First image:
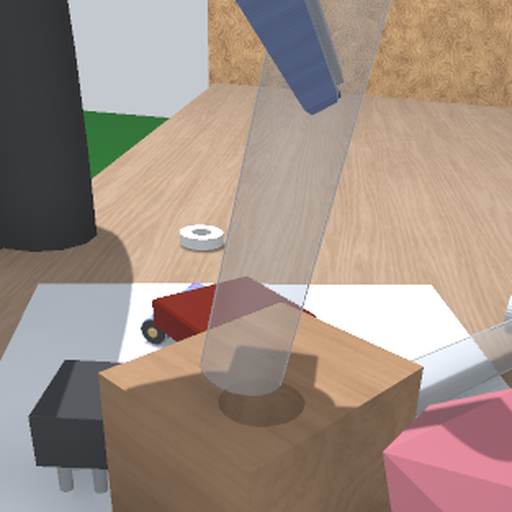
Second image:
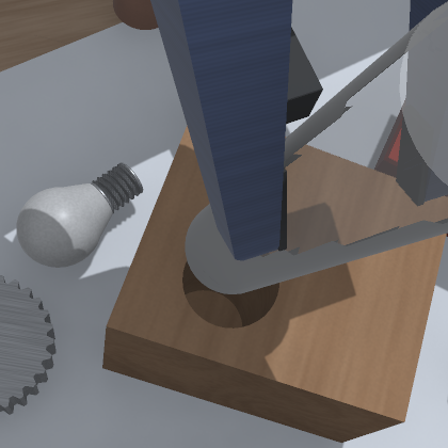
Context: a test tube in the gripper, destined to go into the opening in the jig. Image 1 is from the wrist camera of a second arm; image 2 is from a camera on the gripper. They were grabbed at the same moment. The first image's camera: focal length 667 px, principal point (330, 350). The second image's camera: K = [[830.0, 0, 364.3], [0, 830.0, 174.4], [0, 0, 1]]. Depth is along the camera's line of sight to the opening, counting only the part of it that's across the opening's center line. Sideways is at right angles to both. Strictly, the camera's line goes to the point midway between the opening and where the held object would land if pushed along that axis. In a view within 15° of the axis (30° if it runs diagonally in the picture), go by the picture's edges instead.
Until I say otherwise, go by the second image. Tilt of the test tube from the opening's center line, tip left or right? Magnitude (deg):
Left, 8°
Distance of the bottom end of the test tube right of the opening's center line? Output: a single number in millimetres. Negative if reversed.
-3.9
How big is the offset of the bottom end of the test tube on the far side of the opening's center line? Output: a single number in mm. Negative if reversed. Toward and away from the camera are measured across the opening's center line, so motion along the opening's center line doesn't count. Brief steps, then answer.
The second image: tip at (232, 247), opening at (231, 280)
The first image: tip at (241, 373), opening at (261, 401)
Let g be the gap along the axis, d the offset away from the second image's camera, and s the offset to the right in the second image
s ≈ -3.9 mm
In the second image it looks 6.9 mm out along the axis: 0.3 g + 0.95 d + 0.03 s = 6.9
In the first image it looks 7.6 mm out along the axis: 0.84 g + 0.44 d + 0.32 s = 7.6
Solving: g = 8.0 mm, d = 4.9 mm
Answer: 4.9
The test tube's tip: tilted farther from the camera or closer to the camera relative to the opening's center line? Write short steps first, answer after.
Tip at (232, 247)
50 mm back along its center line: (289, 215)
If it were straight, that would be at (271, 169)
The difference has a component of 30.3 px closer to the camera
At about 4.8 px/mm, that's 30.3 / 4.8 = 6.3 mm
Its tail end leans asin(6.3 / 50) = 7° that way, so its tip points farther from the camera
Answer: Farther
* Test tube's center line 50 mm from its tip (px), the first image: (283, 203)
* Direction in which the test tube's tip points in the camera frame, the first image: [-0.27, 0.84, 0.47]
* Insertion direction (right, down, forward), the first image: [-0.08, 0.87, 0.48]
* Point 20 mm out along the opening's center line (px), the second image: (245, 257)
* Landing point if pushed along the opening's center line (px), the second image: (227, 256)
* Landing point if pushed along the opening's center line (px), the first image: (240, 397)
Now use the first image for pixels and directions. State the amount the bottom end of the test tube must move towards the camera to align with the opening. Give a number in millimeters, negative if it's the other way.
1.8
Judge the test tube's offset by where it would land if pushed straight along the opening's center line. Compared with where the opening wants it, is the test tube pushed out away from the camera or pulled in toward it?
Pushed out
